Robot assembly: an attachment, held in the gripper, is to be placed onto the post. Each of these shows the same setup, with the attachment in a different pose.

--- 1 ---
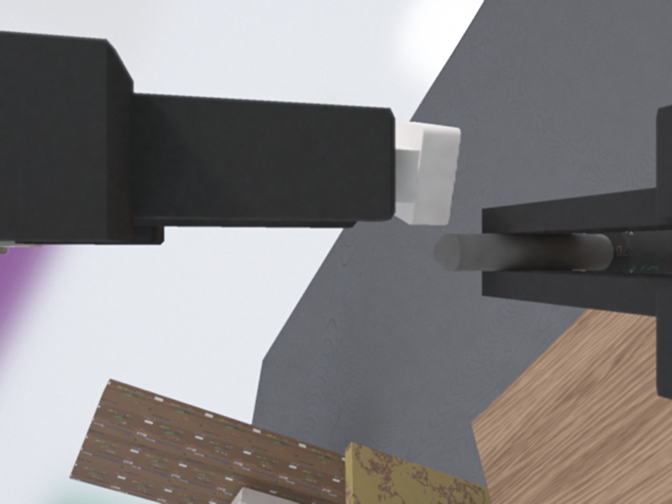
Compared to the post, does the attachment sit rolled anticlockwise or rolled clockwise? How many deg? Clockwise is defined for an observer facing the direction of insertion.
clockwise, 17°
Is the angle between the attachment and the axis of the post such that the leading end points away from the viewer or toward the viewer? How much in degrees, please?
away, 3°

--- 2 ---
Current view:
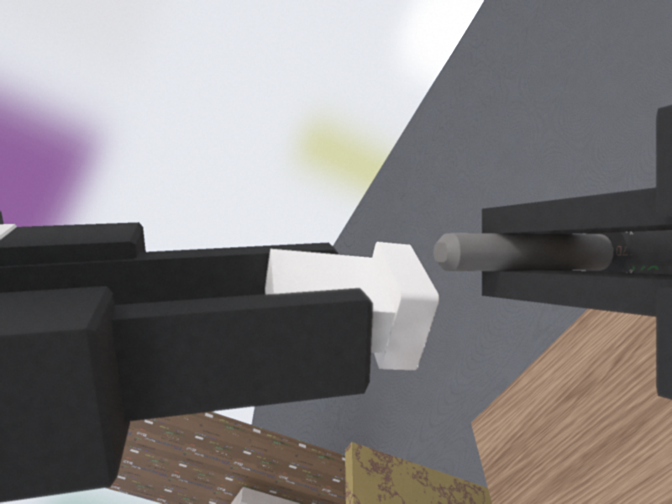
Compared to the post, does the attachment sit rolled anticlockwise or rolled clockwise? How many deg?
clockwise, 29°
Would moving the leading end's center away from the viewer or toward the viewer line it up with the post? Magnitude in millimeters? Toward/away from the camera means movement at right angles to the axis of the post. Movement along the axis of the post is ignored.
toward, 3.0 mm

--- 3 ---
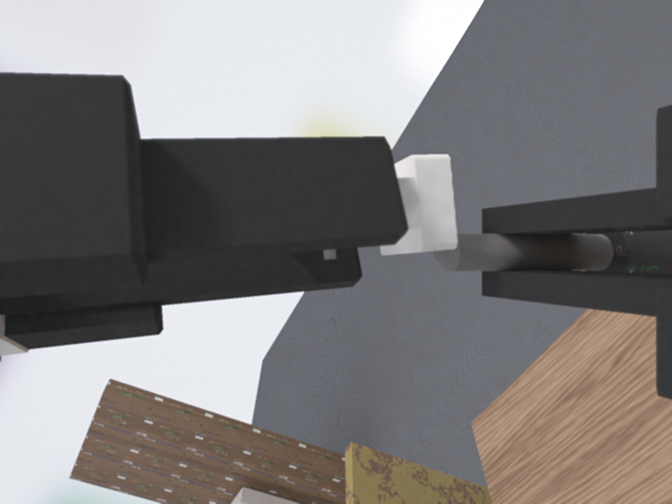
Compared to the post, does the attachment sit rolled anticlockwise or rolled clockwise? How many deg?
anticlockwise, 2°
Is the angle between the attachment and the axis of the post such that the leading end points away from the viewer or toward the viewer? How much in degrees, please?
away, 4°
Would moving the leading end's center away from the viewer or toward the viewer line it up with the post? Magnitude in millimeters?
toward, 2.3 mm

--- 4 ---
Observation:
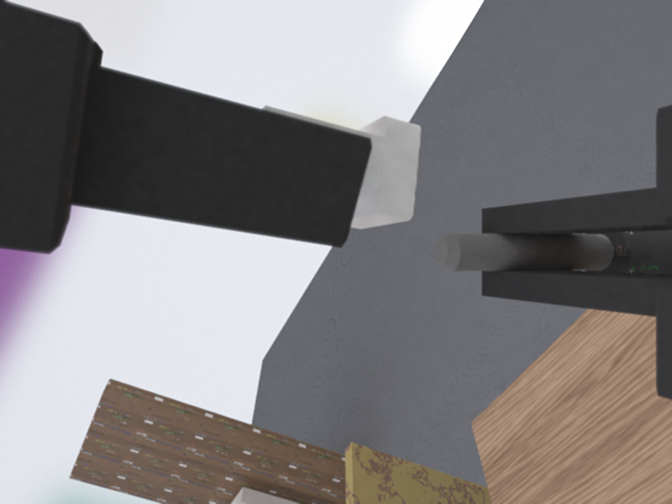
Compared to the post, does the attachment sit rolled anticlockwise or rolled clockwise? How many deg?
anticlockwise, 3°
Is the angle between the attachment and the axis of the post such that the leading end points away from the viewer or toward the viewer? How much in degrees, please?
away, 12°
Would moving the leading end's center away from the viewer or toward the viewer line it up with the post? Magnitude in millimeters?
toward, 1.5 mm

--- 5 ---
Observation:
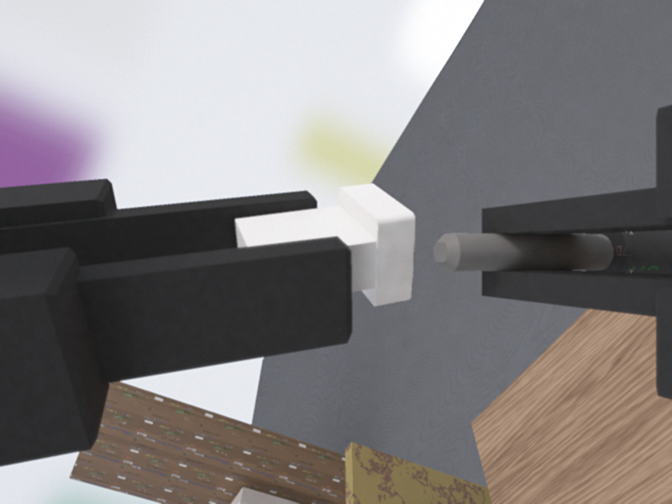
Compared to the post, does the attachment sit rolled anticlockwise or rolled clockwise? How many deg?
clockwise, 24°
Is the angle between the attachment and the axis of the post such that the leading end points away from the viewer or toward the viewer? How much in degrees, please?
away, 5°
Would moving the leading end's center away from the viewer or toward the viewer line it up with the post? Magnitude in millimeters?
toward, 1.8 mm

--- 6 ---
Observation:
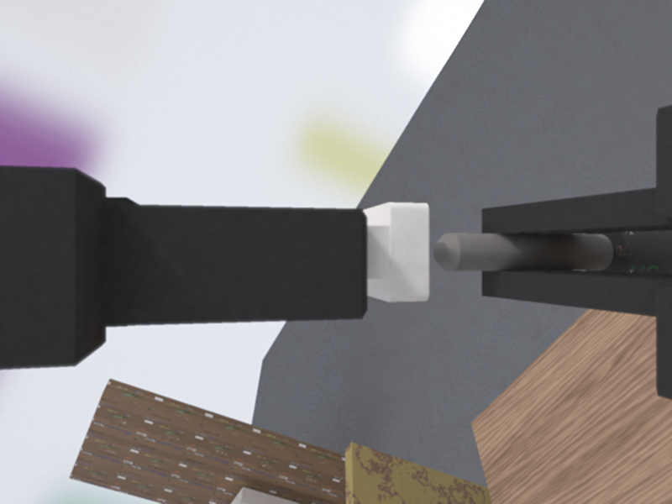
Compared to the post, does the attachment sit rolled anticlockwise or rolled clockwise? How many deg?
0°
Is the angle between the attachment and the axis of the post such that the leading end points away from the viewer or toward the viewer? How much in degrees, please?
0°
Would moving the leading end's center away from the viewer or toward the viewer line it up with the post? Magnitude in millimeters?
0.0 mm

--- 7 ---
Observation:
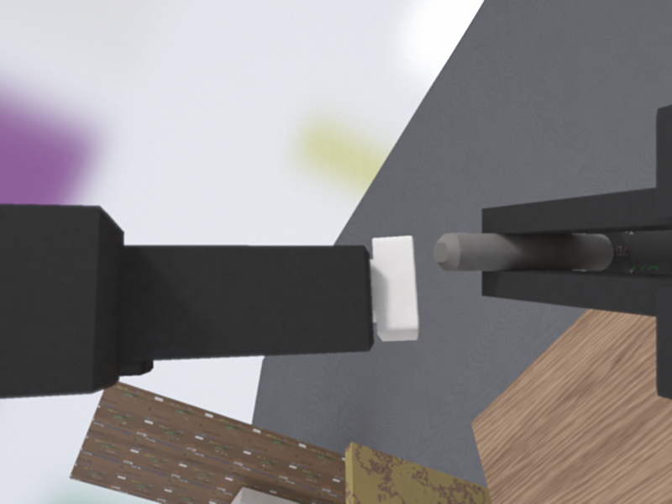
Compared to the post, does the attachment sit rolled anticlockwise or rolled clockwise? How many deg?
anticlockwise, 14°
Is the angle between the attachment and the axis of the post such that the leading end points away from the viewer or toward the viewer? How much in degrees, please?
toward, 20°
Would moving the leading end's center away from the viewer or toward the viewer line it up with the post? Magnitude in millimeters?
away, 0.5 mm

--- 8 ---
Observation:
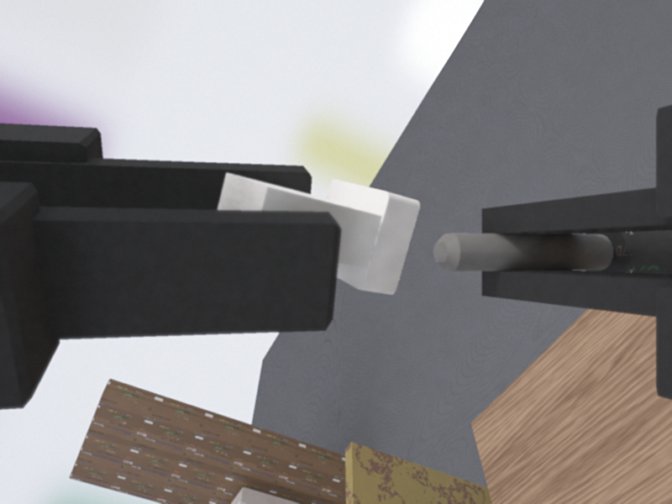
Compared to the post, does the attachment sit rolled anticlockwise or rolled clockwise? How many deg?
clockwise, 12°
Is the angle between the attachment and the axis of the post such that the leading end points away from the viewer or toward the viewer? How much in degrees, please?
away, 20°
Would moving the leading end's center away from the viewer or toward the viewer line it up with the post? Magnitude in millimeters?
toward, 0.3 mm
